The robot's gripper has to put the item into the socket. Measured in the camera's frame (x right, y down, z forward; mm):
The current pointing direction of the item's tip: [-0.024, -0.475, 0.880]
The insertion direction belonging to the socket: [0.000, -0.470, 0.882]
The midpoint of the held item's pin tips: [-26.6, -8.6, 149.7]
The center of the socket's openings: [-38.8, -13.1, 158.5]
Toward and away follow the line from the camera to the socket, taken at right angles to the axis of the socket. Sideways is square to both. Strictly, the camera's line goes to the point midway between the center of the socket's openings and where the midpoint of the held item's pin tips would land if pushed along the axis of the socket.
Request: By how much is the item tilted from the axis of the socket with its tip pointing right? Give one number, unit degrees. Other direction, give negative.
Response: -1

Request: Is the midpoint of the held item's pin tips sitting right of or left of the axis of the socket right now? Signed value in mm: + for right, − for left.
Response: 11

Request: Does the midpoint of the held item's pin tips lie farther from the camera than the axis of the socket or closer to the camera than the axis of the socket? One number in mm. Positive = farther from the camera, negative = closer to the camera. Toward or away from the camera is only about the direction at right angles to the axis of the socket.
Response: -6
